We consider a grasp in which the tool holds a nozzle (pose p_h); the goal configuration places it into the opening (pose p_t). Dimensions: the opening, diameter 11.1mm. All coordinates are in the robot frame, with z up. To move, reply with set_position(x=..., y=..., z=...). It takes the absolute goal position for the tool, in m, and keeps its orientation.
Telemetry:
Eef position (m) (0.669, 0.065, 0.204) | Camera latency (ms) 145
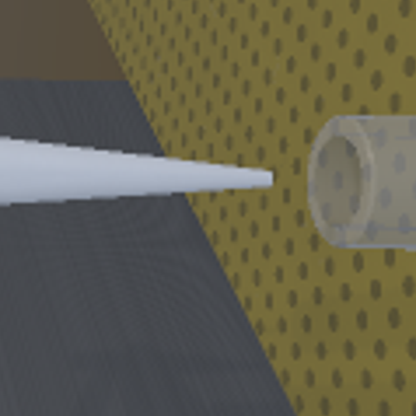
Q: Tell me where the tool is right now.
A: (0.669, 0.065, 0.204)
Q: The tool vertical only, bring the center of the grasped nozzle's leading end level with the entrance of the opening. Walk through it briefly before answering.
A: Now at (0.669, 0.065, 0.204)
Move by (0.000, 0.000, -0.008)
x: 0.669 + 0.000 = 0.669
y: 0.065 + 0.000 = 0.065
z: 0.204 - 0.008 = 0.196
Answer: set_position(x=0.669, y=0.065, z=0.196)
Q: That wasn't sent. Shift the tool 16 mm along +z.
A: set_position(x=0.669, y=0.065, z=0.220)
